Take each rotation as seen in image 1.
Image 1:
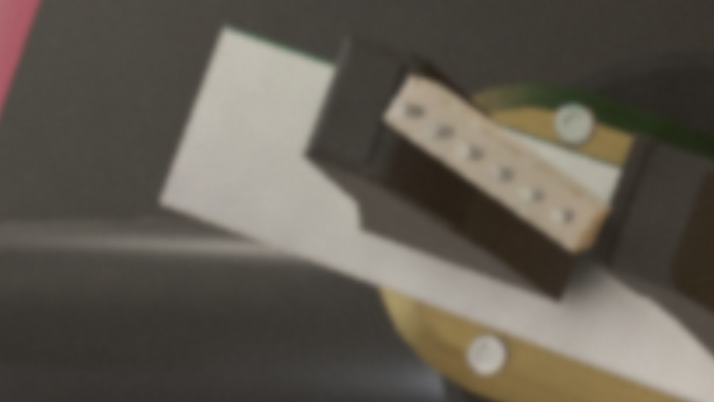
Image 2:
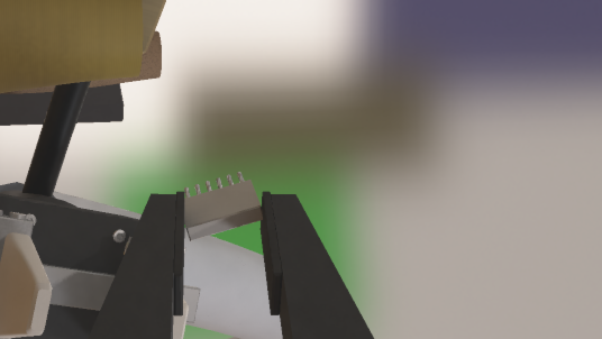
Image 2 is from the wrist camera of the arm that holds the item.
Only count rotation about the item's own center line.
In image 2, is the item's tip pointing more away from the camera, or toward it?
away

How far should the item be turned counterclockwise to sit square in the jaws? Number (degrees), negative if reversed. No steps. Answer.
15.2

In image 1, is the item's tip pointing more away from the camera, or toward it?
toward
